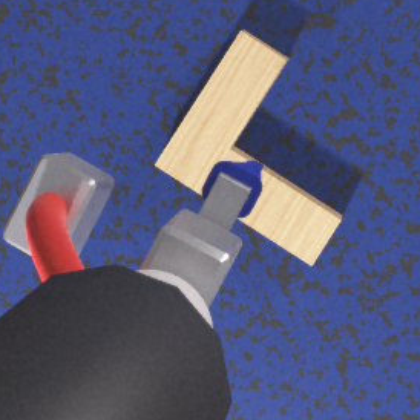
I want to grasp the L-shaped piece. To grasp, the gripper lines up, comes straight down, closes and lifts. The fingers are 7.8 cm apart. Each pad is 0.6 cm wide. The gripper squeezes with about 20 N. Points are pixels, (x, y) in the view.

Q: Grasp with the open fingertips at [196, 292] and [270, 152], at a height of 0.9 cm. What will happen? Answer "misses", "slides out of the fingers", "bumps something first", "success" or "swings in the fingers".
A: success
